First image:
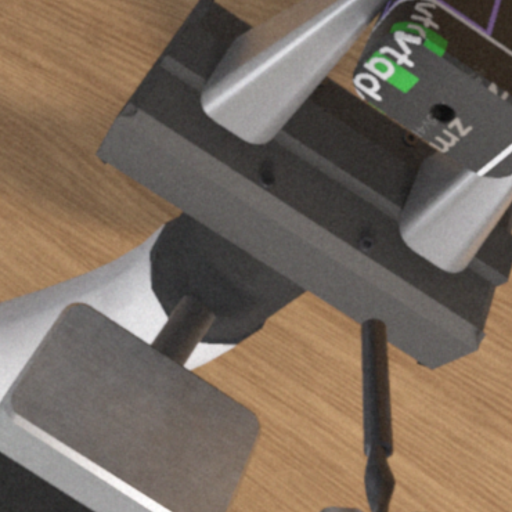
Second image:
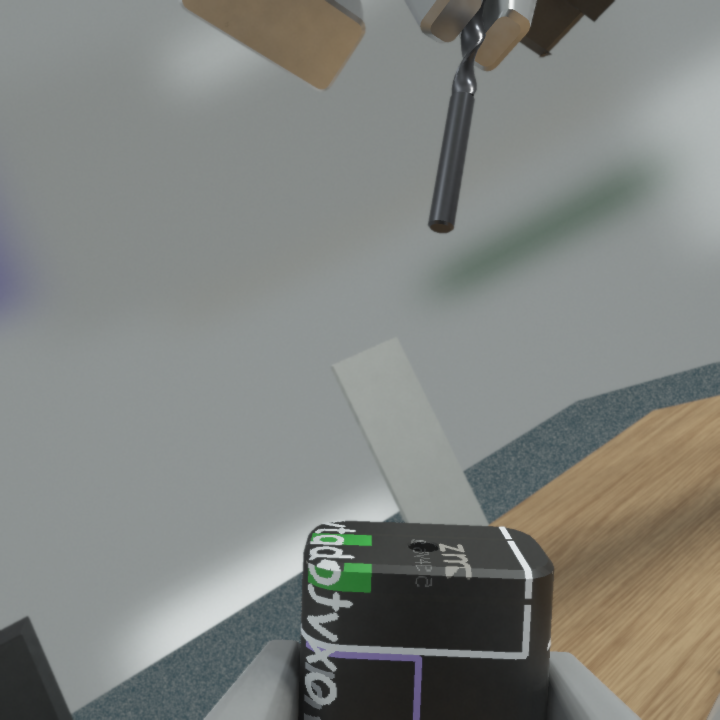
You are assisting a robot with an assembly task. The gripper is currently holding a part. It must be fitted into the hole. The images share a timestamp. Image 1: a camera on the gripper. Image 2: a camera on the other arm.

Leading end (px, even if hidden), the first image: (373, 326)
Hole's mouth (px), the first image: (442, 113)
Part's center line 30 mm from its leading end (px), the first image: (379, 477)
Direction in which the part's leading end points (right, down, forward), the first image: [0.07, -0.51, 0.86]
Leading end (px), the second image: (440, 228)
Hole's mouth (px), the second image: (423, 545)
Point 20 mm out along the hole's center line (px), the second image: (427, 434)
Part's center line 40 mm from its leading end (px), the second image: (473, 32)
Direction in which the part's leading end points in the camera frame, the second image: [-0.18, 0.95, -0.24]
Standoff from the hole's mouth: 55.7 mm
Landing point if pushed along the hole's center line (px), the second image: (427, 550)
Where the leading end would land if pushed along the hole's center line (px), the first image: (439, 120)
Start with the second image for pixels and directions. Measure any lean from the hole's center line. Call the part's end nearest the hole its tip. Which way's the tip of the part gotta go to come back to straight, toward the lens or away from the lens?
Away
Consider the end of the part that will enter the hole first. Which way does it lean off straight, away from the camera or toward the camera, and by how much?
Toward the camera, 18°
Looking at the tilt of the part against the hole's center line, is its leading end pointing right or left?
Left
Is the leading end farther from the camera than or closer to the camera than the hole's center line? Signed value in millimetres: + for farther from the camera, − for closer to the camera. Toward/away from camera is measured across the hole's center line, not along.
-1.9
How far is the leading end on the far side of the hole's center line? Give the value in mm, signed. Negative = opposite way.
-1.9
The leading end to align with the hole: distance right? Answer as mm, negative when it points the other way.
-0.7
